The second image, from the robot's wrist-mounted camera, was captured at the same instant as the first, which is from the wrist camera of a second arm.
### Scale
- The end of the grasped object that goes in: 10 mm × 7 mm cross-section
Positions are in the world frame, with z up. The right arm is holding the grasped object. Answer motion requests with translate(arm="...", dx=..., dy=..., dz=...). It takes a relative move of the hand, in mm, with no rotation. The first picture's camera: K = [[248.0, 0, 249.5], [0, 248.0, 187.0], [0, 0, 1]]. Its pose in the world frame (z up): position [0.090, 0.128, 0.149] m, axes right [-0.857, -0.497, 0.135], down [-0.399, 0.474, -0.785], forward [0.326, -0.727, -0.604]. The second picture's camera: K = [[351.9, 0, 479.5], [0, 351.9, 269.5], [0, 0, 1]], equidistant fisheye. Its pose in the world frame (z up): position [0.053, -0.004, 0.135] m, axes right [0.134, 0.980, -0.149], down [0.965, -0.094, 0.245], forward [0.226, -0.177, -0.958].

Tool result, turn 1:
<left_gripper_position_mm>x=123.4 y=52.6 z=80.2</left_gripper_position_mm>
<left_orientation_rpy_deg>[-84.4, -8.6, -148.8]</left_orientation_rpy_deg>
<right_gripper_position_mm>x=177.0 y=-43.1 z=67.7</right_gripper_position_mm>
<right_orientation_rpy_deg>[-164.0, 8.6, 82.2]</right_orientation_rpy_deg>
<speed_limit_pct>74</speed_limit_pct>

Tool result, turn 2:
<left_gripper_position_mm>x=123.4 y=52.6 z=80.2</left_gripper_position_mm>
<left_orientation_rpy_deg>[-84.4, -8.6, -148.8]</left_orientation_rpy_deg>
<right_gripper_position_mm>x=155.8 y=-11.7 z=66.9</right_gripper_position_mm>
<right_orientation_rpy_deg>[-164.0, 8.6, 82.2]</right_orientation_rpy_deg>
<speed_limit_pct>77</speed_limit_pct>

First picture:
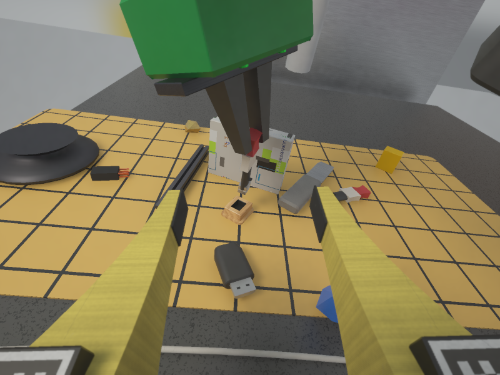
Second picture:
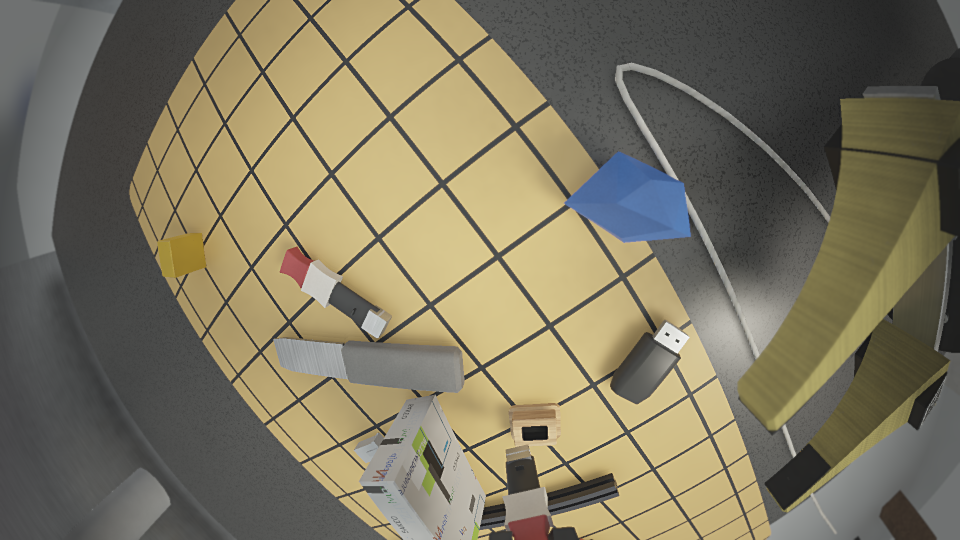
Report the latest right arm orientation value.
[-164.0, 8.6, 82.2]
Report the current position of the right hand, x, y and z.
x=155.8 y=-11.7 z=66.9
